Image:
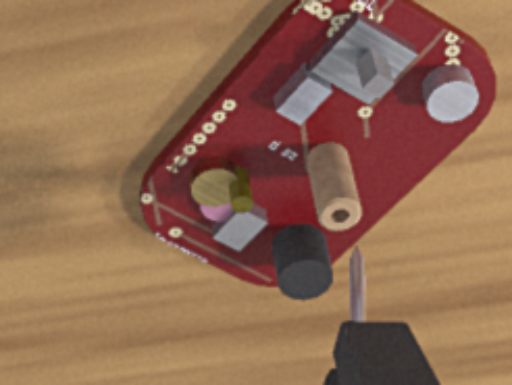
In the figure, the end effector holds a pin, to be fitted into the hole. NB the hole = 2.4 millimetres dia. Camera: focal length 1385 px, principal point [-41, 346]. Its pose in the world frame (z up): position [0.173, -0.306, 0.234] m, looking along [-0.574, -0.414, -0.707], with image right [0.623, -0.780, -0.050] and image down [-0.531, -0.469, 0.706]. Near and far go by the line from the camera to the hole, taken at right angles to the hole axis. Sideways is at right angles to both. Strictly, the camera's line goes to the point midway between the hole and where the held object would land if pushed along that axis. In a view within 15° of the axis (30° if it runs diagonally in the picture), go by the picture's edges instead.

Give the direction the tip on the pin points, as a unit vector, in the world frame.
[0.09, -0.11, -0.99]
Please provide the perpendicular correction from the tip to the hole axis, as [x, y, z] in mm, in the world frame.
[1.3, 4.6, 0.0]
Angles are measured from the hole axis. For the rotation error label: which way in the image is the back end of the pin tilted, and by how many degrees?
Left, 8°
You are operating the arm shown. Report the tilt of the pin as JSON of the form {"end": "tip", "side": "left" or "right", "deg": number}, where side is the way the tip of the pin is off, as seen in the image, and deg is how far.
{"end": "tip", "side": "right", "deg": 8}
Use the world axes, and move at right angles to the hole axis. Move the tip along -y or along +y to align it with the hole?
+y
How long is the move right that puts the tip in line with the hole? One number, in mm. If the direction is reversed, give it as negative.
-1.2
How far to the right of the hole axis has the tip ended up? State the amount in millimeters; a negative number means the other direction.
1.2
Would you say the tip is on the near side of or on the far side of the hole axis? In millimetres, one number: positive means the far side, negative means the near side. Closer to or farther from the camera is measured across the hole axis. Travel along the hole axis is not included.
4.6
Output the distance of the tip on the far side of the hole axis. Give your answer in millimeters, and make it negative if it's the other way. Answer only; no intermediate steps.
4.6
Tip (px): [356, 246]
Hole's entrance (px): [340, 216]
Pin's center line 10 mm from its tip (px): [357, 296]
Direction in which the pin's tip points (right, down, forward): [0.19, -0.70, 0.69]
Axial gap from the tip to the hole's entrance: 1.5 mm
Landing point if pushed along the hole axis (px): [354, 239]
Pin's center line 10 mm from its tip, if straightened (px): [368, 297]
